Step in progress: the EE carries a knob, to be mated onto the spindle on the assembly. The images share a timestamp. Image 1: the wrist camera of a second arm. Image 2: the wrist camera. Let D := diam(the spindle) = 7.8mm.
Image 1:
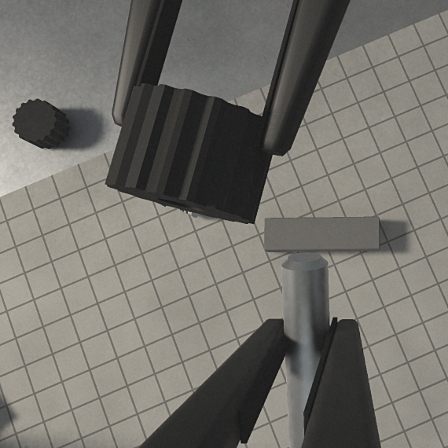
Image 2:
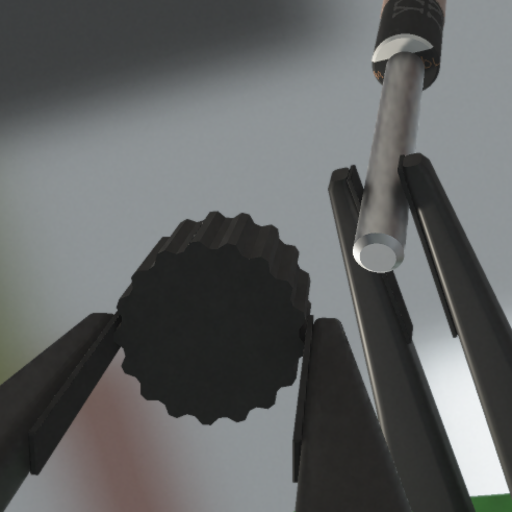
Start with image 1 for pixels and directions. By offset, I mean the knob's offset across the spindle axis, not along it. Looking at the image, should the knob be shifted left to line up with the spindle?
No
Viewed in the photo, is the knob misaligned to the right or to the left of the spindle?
Left
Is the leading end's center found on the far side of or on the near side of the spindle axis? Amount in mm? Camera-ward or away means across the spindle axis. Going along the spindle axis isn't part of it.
9 mm to the far side
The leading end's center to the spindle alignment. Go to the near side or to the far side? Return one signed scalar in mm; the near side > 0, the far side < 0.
9
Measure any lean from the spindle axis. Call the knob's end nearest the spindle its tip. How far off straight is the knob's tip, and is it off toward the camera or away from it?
17.6°, toward the camera
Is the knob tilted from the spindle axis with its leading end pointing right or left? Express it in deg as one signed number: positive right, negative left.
-18.0
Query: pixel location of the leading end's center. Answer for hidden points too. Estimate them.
[181, 205]
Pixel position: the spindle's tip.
[304, 257]
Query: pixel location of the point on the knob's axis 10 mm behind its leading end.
[197, 149]
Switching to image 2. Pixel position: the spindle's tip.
[377, 257]
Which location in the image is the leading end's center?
[226, 294]
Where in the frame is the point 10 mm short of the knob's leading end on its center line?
[217, 317]
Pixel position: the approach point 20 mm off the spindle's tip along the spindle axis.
[363, 354]
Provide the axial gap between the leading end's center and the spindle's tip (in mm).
8
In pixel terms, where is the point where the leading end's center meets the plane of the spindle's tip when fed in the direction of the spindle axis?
[237, 259]
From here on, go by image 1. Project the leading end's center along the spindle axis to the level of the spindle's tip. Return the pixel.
[185, 249]
